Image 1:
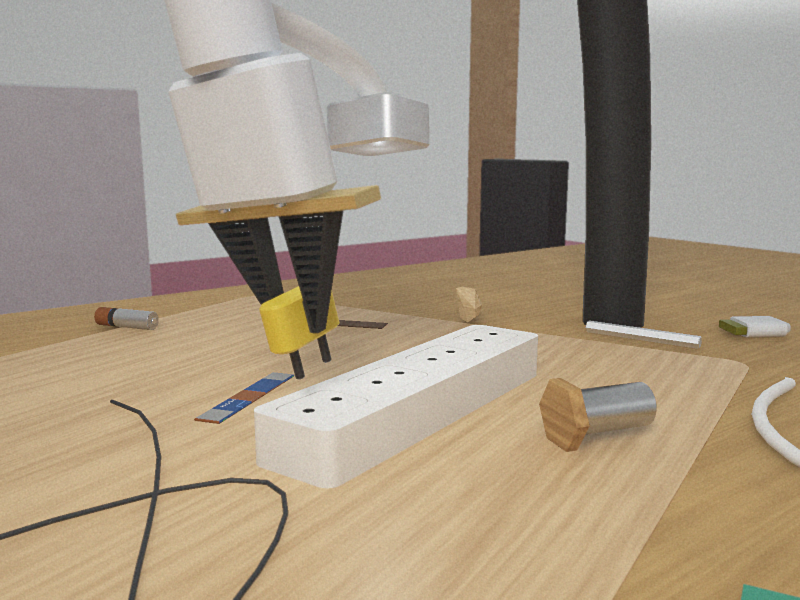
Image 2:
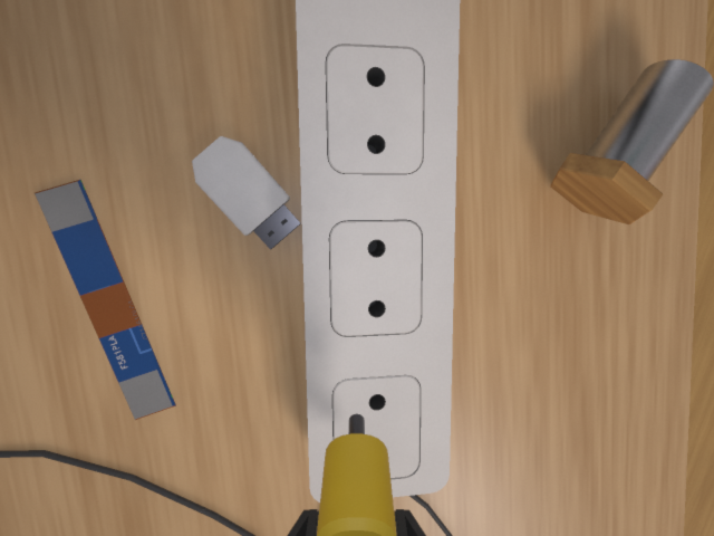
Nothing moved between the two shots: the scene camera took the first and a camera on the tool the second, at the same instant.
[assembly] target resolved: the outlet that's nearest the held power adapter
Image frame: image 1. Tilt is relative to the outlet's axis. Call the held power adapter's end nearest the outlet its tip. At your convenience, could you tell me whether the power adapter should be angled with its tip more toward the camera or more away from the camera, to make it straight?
Toward

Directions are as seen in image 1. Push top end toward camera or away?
away

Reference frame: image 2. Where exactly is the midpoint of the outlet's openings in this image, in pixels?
[377, 429]

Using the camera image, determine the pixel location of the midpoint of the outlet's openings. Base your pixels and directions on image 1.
[322, 404]

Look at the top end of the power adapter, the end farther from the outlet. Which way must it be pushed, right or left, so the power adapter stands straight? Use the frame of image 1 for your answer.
Right

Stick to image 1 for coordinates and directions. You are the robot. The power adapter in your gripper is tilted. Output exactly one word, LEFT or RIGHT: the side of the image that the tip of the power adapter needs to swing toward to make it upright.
LEFT

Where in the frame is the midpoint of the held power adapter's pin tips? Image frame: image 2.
[356, 446]

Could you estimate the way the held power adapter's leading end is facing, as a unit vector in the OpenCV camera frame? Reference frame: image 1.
[0.20, 0.94, 0.28]

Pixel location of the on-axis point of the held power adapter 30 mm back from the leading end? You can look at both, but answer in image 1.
[298, 308]

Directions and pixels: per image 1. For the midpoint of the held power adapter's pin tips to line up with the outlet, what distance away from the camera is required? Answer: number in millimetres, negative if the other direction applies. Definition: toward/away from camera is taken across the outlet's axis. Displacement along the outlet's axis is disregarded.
-8.8

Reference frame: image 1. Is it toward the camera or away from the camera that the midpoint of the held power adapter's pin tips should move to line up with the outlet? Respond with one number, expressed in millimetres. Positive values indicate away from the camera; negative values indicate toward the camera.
-8.8

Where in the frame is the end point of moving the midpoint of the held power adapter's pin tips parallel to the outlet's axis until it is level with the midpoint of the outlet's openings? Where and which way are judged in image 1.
[314, 398]

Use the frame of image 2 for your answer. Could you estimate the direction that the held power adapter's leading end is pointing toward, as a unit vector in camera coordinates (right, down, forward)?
[0.00, -0.29, 0.96]

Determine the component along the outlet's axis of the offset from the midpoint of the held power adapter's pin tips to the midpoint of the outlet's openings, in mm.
14.1 mm

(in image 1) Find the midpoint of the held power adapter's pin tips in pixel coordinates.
[314, 369]

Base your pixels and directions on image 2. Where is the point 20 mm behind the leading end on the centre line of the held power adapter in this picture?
[356, 514]

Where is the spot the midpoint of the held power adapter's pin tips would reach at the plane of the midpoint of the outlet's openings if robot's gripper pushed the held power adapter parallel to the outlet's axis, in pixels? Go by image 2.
[351, 419]
